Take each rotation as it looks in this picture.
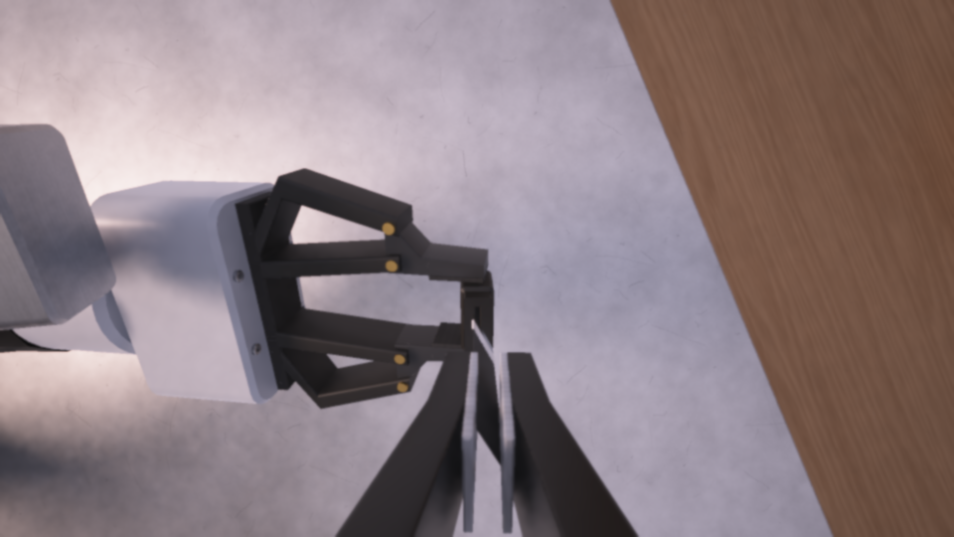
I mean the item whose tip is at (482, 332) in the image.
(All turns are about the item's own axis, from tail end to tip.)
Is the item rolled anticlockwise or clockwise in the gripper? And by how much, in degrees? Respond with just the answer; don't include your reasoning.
anticlockwise, 26°
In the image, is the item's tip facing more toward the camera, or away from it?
away
